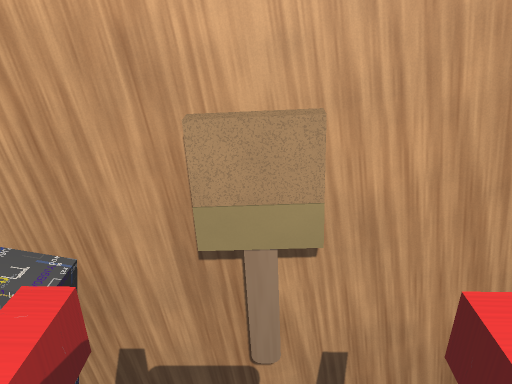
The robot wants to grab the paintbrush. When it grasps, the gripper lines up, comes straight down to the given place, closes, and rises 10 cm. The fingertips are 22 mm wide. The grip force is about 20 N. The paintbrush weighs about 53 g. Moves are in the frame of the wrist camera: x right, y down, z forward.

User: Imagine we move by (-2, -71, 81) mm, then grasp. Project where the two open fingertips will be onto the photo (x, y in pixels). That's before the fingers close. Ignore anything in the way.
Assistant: (155, 112) and (360, 112)

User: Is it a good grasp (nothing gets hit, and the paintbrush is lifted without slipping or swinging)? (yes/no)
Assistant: yes

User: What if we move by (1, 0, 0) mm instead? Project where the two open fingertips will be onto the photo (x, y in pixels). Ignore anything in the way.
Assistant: (89, 318) and (456, 324)
